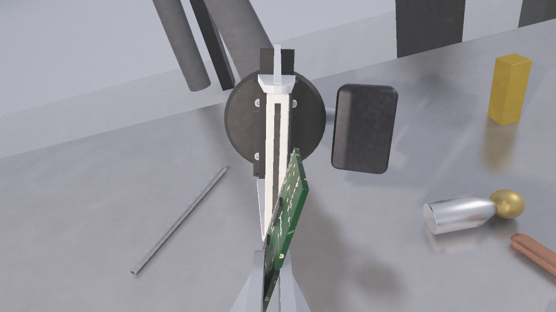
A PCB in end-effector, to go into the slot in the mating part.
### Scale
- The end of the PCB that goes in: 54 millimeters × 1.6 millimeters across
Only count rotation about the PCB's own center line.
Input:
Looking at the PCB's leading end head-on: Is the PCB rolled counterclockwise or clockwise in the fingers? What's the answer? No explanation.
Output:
Counterclockwise

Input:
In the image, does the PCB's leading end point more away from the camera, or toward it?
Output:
Away

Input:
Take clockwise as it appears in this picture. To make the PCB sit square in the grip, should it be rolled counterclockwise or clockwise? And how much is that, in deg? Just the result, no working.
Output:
Counterclockwise, 15°
